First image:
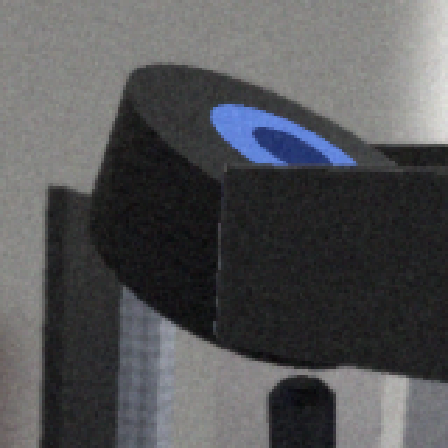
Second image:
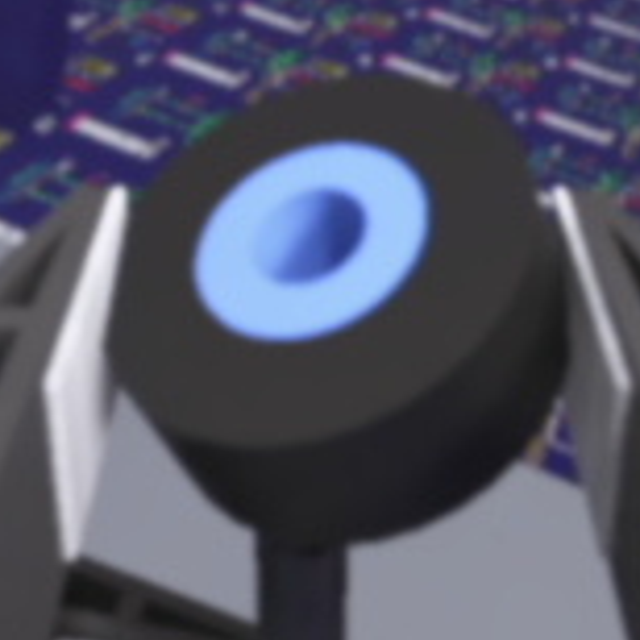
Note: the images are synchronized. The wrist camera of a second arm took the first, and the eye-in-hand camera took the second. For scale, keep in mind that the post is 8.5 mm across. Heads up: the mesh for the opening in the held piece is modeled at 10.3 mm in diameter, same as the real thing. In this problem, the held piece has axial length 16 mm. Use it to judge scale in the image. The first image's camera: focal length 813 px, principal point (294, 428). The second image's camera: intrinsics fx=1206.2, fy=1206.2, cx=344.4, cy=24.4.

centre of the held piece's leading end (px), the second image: (366, 346)
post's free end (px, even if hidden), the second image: (301, 509)

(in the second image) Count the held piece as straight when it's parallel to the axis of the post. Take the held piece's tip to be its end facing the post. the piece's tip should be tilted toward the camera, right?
yes

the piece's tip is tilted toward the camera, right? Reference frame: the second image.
no
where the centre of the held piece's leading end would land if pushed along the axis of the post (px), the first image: (244, 371)

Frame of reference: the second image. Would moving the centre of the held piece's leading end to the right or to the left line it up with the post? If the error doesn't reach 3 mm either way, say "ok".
left

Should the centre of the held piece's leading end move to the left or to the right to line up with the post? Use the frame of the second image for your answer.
left

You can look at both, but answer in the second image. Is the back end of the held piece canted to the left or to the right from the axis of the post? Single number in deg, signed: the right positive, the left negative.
-18
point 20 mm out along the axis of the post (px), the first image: (297, 213)

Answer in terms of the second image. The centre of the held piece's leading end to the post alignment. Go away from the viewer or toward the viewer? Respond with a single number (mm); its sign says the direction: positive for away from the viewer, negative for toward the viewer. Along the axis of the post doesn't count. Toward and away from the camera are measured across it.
-6.2

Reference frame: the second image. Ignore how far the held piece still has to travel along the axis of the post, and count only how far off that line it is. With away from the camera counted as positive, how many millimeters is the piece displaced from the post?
6.2 mm
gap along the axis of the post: 12.7 mm
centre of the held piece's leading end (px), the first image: (240, 271)
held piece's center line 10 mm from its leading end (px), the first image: (272, 199)
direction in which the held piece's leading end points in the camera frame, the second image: [0.31, 0.74, 0.60]
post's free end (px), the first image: (301, 381)
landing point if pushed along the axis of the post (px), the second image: (365, 466)
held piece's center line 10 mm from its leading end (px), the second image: (332, 279)
